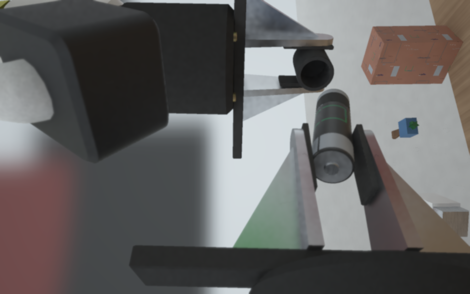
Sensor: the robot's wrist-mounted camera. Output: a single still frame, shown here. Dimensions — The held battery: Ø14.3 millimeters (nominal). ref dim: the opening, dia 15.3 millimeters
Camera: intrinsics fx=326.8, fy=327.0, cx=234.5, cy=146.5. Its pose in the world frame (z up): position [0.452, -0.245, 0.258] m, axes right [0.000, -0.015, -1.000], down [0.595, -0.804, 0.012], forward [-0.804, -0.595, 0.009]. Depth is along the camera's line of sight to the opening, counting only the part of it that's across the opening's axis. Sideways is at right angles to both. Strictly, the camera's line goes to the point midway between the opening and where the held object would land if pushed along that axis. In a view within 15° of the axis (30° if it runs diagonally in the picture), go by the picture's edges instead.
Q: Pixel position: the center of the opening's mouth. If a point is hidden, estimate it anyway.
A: [315, 74]
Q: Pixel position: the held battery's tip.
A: [332, 102]
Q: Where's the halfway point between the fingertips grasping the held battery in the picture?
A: [328, 133]
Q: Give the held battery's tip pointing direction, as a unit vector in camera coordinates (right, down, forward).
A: [0.25, -0.53, 0.81]
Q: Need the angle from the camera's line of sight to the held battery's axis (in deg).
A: 25°
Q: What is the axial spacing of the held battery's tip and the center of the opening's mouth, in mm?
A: 29 mm
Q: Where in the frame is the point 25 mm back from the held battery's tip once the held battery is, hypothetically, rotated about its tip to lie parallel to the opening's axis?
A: [345, 131]
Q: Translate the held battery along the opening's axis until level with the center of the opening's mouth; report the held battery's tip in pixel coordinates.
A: [322, 78]
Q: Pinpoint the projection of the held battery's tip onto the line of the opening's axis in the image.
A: [324, 98]
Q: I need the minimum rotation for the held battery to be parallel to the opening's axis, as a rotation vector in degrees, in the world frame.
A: [0, 11, -1]
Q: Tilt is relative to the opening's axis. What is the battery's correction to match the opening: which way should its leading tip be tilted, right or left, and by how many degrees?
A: Left, 10 degrees
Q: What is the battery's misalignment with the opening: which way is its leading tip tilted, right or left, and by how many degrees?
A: Right, 10 degrees
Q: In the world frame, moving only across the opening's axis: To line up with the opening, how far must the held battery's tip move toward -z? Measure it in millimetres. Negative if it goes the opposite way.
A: -4
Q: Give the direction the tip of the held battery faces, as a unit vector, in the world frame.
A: [-0.97, -0.06, -0.25]
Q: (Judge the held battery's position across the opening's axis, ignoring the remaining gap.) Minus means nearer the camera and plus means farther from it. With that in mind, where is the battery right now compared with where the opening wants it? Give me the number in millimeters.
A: +4 mm
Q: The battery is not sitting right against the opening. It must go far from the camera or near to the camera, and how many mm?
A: Near to the camera, by 4 mm.
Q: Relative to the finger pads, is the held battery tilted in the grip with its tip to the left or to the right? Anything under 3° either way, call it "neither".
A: Right
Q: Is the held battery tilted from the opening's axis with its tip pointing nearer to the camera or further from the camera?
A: Further
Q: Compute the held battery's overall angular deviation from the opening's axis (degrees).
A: 11°
